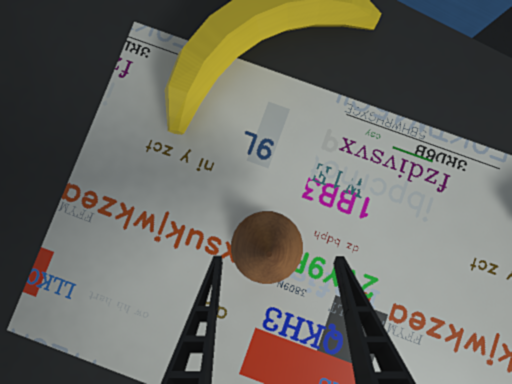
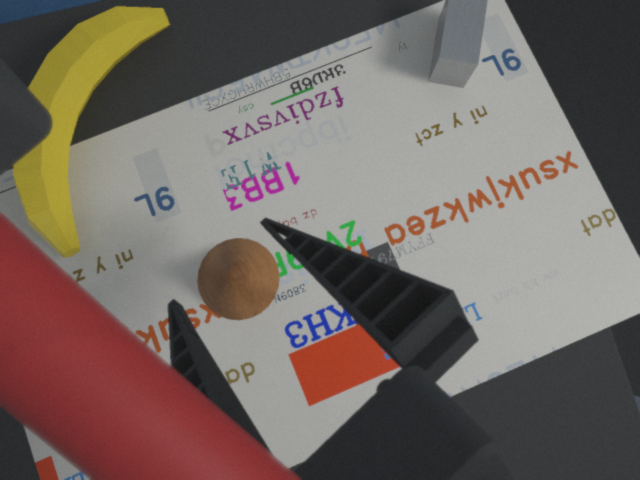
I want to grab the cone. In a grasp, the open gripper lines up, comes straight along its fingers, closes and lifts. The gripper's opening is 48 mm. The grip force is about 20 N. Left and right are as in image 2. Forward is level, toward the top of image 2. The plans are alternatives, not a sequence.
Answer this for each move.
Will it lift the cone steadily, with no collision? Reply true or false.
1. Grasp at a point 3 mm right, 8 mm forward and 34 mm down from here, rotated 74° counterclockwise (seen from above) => false
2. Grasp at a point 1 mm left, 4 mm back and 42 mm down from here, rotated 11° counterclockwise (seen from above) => false
